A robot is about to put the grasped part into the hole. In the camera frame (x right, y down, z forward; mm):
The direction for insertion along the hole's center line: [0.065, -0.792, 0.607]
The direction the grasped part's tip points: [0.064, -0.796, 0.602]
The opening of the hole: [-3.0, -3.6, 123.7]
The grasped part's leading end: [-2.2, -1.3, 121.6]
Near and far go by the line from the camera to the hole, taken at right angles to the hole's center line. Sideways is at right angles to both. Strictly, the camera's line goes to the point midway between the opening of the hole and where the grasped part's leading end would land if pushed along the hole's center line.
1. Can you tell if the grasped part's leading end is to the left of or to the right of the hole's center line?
right

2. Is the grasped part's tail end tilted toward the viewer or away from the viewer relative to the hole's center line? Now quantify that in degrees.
0°

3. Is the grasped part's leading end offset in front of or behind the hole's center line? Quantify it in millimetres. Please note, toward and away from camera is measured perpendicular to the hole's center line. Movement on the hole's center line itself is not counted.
in front, 0.4 mm
